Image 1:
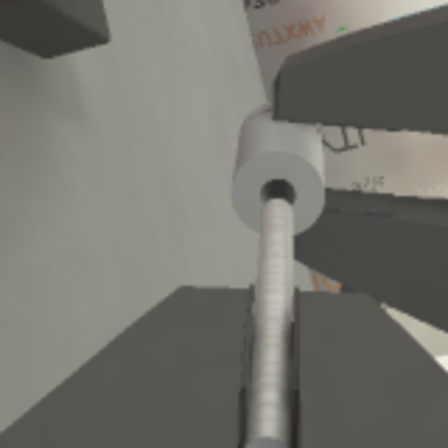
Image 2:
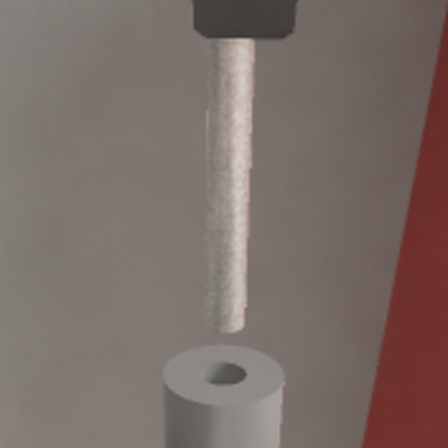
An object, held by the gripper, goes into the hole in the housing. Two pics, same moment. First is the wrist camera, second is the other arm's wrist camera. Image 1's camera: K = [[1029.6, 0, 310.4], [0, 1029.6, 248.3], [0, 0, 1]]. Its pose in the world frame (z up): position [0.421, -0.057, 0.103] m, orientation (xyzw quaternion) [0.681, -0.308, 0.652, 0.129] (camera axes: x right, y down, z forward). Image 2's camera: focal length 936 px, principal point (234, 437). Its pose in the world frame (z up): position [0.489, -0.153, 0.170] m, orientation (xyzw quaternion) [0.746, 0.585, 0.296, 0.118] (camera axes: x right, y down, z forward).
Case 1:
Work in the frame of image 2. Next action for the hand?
It's lined up and straight, so guide it straight in.
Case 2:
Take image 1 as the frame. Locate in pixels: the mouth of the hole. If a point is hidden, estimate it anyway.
(278, 195)
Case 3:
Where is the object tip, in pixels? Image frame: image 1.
(277, 213)
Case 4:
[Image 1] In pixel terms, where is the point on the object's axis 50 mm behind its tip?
(267, 433)
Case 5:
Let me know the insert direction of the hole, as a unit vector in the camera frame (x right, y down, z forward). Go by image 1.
[-0.01, -0.44, 0.90]
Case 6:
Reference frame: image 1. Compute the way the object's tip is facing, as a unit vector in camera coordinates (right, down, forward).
[-0.01, -0.44, 0.90]
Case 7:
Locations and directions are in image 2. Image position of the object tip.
(224, 323)
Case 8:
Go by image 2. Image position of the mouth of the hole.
(223, 373)
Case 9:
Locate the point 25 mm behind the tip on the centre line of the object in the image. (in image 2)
(230, 80)
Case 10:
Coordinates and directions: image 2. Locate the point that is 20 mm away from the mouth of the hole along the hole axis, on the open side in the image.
(227, 197)
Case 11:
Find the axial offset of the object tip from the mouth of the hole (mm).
6 mm
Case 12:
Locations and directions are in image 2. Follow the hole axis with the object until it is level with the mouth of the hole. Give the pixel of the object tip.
(223, 373)
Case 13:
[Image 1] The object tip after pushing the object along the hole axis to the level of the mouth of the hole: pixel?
(278, 195)
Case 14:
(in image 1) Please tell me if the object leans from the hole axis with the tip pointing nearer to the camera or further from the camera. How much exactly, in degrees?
0°
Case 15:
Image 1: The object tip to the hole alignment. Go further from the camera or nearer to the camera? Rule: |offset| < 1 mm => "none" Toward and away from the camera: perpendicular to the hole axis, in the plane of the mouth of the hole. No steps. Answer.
none
